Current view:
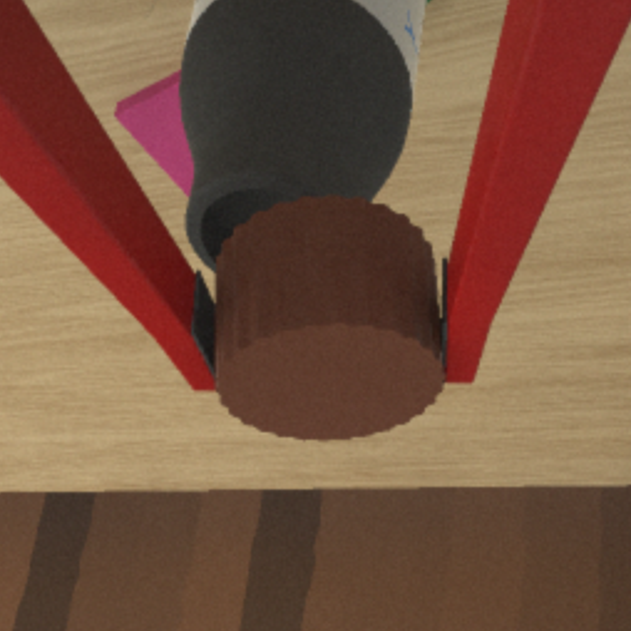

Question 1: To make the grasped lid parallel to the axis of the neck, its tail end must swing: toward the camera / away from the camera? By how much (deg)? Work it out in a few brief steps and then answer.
If it were straight, the grasped lid would be seen about 52° from end-on
It's seen about 53° from end-on
Its tail end leans 53 - 52 = 1° away from the camera, so its leading end points toward the camera
Final answer: Toward, 1 deg

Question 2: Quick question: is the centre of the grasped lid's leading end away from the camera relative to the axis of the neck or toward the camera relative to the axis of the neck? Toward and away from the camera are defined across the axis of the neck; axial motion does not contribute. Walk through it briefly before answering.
Leading end at (325, 276), neck at (270, 244)
Gap along the axis ≈ 19.2 mm
Pushed straight on, it lands at (336, 205)
Its miss has a component of 52.3 px toward the camera
Scale that way ≈ 3.04 px/mm
Offset = 52.3 / 3.04 = 17.2 mm
Final answer: Toward

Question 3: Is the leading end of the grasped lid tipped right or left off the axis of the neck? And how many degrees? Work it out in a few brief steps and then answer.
Leading end at (325, 276)
20 mm back along its center line: (328, 356)
If it were straight, that would be at (313, 354)
The difference has a component of 16.1 px right
At about 4.69 px/mm, that's 16.1 / 4.69 = 3.4 mm
Its tail end leans asin(3.4 / 20) = 10° that way, so its leading end points left
Final answer: Left, 10 deg
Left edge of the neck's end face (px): (187, 226)
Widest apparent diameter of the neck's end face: 169 px
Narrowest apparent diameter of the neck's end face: 115 px
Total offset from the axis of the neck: 21.9 mm
